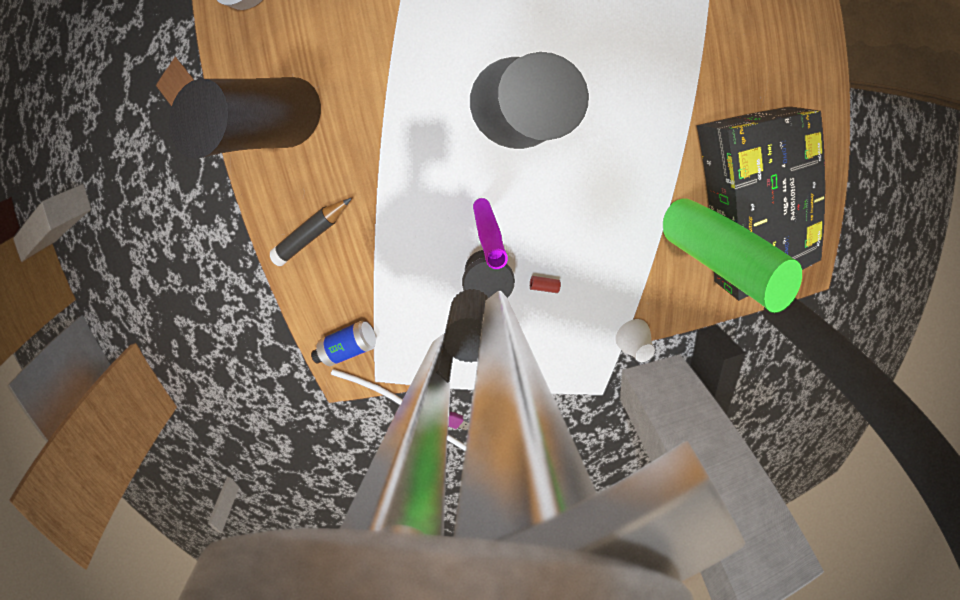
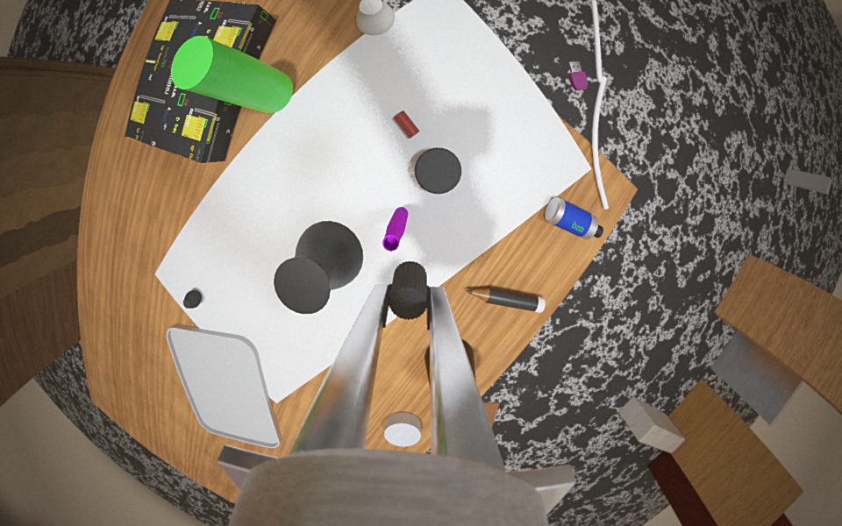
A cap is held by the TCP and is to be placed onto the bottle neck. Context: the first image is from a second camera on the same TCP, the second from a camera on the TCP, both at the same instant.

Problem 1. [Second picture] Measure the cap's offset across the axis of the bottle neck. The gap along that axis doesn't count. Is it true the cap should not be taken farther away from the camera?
Yes

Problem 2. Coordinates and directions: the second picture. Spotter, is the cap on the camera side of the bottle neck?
No

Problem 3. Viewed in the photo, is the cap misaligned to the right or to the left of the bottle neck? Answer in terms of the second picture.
Right

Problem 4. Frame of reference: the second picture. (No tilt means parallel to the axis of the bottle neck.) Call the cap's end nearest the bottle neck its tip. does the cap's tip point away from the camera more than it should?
no
